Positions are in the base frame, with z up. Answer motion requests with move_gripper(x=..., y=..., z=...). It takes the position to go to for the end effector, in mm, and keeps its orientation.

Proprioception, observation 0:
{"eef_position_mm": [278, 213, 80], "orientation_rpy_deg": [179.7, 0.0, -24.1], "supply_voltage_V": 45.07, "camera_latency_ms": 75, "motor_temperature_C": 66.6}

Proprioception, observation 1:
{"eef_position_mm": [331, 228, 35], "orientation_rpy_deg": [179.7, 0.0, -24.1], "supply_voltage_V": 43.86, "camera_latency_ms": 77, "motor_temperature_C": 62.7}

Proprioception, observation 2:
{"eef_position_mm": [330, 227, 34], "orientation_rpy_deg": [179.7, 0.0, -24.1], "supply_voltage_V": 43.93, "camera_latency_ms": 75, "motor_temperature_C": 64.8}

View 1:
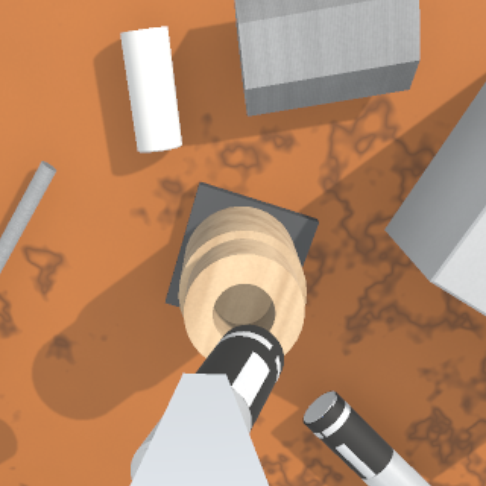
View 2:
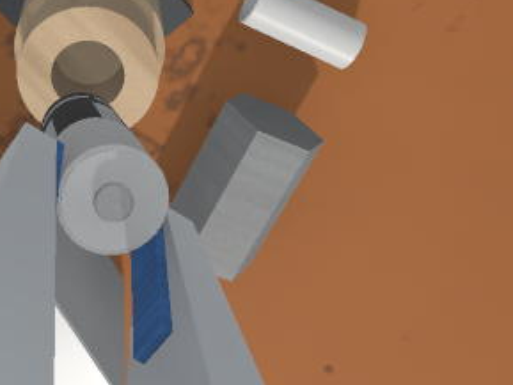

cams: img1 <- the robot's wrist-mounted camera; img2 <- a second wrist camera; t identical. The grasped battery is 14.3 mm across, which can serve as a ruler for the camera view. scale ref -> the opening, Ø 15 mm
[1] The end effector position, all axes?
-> [330, 227, 34]
